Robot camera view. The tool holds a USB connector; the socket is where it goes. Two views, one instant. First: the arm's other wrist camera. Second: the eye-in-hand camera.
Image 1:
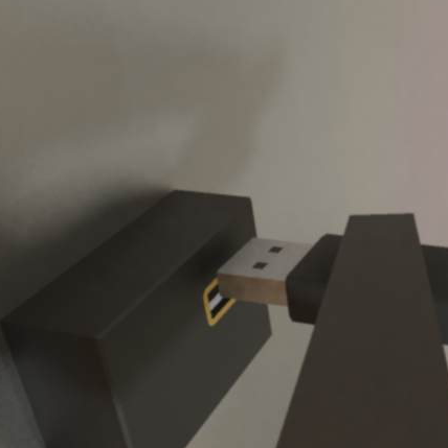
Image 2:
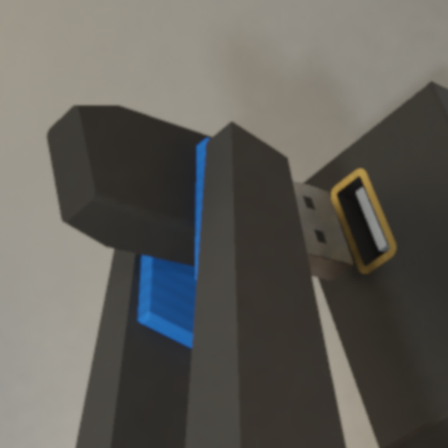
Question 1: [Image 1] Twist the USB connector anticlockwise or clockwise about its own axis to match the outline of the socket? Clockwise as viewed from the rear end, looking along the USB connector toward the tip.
Anticlockwise

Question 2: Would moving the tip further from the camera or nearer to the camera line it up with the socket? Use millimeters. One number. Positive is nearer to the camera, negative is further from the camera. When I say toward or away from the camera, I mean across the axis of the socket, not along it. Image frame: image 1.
-2.7

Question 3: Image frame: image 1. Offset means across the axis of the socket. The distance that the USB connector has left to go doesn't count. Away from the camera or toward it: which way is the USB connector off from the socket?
toward

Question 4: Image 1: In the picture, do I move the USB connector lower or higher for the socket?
Move it lower in the picture.

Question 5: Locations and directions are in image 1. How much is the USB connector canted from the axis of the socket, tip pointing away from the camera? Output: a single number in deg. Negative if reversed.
0
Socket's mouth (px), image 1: (228, 286)
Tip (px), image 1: (236, 266)
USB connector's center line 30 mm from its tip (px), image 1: (422, 290)
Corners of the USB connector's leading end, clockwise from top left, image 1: (214, 271), (252, 236), (256, 261), (219, 297)
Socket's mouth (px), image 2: (362, 220)
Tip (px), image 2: (330, 235)
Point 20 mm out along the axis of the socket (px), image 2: (261, 189)
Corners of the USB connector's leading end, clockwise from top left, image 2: (306, 207), (329, 190), (355, 265), (331, 281)
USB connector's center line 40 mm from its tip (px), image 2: (100, 171)
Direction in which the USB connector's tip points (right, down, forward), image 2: [0.72, 0.23, 0.65]
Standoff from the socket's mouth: 2.3 mm
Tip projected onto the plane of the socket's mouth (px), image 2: (340, 238)
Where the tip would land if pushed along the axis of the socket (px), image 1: (223, 264)
